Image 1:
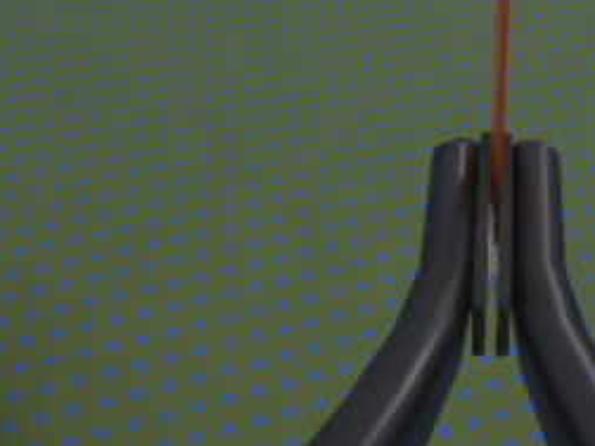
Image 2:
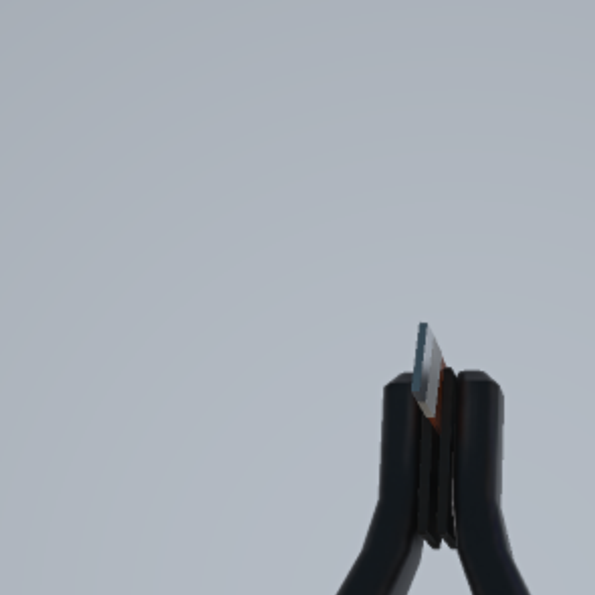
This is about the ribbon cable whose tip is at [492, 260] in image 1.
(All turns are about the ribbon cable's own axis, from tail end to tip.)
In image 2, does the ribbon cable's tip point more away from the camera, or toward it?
toward
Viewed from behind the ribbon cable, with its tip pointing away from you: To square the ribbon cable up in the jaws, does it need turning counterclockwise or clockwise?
clockwise
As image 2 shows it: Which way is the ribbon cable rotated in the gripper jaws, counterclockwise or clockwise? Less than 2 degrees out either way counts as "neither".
clockwise
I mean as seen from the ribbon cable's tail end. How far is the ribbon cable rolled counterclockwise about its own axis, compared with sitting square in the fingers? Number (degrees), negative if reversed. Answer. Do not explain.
+4
